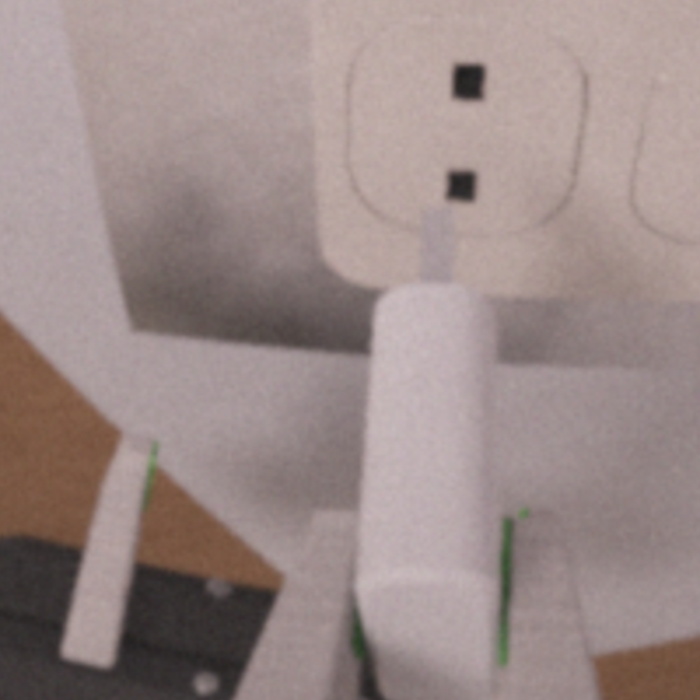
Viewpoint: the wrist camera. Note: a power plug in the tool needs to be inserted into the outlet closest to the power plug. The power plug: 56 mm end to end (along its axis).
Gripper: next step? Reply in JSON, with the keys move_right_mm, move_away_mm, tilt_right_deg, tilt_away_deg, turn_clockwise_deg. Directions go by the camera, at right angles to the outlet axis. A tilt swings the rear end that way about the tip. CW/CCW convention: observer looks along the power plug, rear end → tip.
{"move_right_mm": 2.2, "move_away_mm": -0.1, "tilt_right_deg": -2, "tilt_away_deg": 0, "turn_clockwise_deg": 4}
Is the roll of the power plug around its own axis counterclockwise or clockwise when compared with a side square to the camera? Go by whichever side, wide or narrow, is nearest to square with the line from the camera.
Counterclockwise
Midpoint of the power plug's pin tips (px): (442, 276)
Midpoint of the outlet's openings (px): (464, 136)
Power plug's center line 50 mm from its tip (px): (434, 608)
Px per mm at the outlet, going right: 6.4
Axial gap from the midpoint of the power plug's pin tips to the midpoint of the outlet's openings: 29 mm
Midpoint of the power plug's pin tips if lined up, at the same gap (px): (458, 276)
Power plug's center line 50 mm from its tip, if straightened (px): (422, 607)
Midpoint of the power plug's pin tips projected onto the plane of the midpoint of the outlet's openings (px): (450, 136)
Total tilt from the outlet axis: 2°
